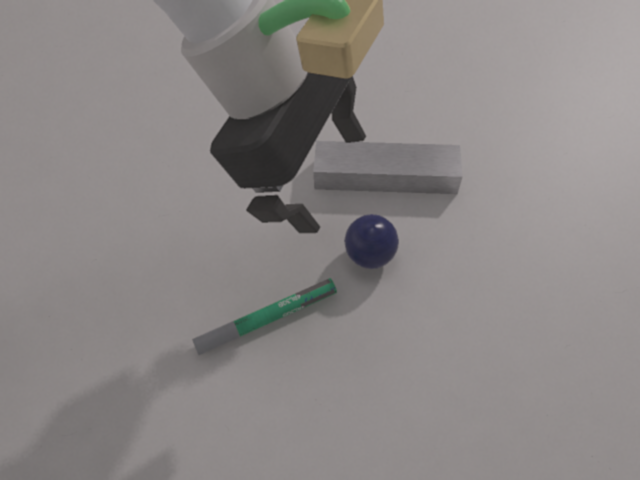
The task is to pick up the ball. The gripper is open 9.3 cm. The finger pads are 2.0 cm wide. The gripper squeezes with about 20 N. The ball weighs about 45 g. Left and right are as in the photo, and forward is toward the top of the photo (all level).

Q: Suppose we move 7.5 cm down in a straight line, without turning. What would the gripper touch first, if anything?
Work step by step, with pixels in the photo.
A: Path of the gripper's tip: (333, 182) to (334, 231)
Height above the table: 12.5 cm to 5.0 cm
Nothing is in the way.
Answer: Nothing
